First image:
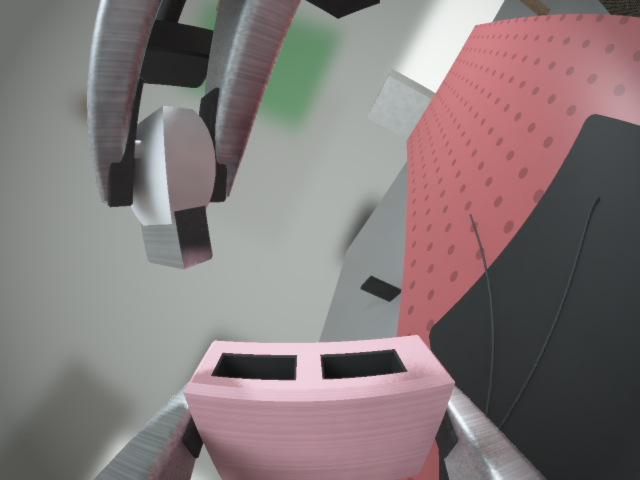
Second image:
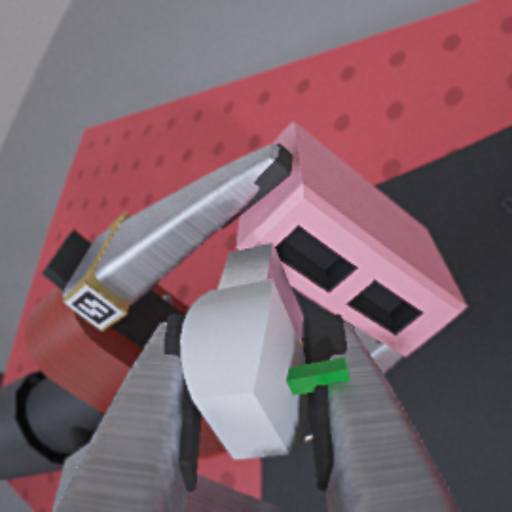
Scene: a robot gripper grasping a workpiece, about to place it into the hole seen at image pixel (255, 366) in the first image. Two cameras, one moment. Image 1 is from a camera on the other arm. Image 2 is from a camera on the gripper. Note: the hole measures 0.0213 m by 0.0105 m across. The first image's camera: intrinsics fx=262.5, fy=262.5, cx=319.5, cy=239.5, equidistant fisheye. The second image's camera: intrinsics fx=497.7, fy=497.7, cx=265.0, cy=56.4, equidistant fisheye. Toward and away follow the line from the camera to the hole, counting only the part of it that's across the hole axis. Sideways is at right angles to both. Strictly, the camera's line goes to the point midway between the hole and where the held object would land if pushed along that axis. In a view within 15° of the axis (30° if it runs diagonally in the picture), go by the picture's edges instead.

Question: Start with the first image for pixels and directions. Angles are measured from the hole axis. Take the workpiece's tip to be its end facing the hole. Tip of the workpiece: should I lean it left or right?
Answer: Left.
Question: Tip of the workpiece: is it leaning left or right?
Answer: Right.
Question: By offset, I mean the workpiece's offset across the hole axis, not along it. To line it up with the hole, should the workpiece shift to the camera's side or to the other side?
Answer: the camera's side
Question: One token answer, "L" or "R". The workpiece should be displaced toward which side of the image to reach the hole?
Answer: R
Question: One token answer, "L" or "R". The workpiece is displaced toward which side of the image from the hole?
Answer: L
